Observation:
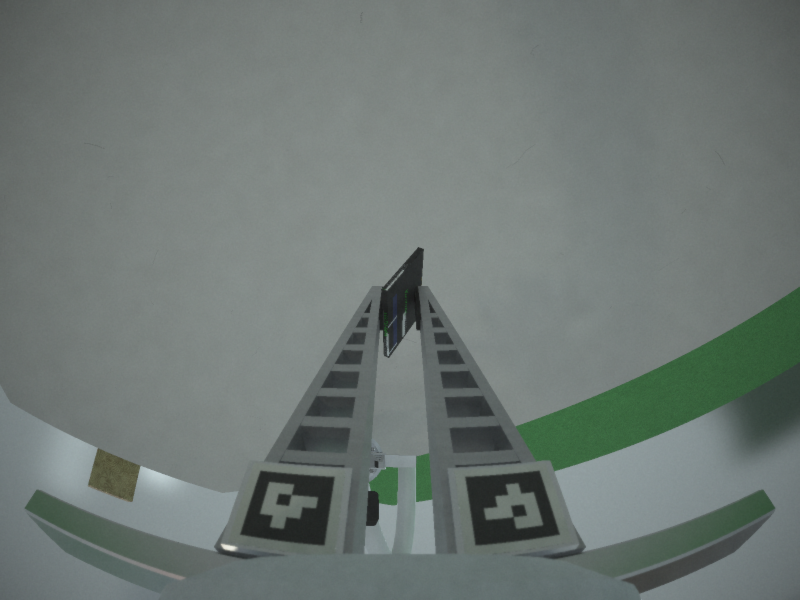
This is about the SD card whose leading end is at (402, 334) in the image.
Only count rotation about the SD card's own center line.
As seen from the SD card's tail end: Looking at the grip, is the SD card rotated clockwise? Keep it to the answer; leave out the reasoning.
yes
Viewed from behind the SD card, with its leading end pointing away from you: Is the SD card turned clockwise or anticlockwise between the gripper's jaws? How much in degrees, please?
clockwise, 29 degrees
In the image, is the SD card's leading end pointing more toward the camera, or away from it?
away
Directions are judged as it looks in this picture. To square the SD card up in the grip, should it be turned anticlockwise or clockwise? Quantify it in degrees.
anticlockwise, 29 degrees
